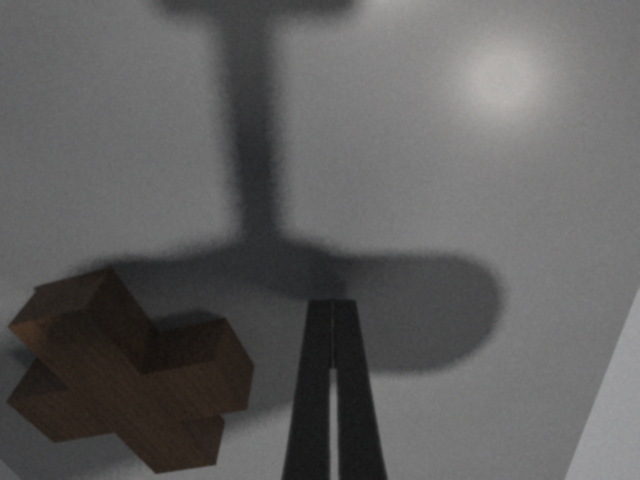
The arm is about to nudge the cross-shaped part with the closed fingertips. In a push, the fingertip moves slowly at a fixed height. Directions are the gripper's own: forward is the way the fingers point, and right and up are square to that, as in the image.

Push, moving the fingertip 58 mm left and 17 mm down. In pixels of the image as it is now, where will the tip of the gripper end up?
(173, 342)

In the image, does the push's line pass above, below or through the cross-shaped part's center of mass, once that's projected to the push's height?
Above it

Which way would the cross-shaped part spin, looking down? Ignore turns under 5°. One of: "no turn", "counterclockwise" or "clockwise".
counterclockwise

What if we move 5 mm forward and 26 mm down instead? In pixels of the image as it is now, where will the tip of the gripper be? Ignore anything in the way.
(332, 347)

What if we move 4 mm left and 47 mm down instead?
(322, 392)

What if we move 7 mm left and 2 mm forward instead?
(310, 302)

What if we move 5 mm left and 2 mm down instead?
(317, 311)
